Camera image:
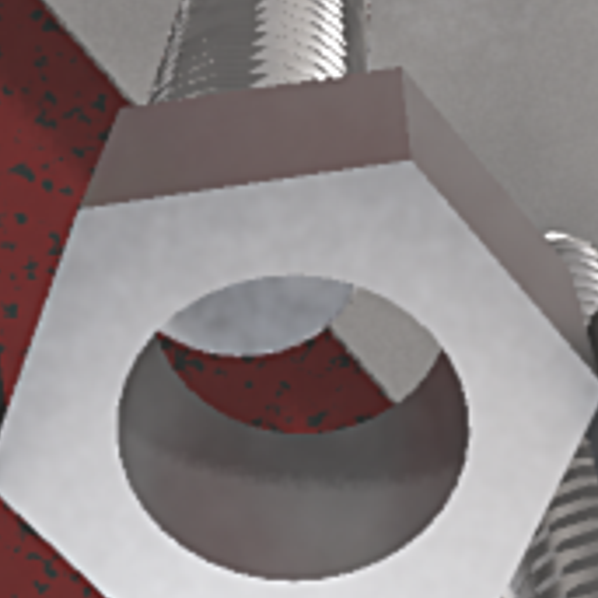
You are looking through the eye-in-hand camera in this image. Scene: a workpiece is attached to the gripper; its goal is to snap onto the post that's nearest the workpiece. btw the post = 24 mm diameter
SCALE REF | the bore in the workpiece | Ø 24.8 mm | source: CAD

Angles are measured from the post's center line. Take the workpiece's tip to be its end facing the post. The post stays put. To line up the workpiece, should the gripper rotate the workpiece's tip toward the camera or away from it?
Rotate the tip 2° toward the camera.

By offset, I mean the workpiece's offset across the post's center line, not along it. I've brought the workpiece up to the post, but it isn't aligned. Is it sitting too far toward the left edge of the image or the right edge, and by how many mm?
The right edge, 6 mm
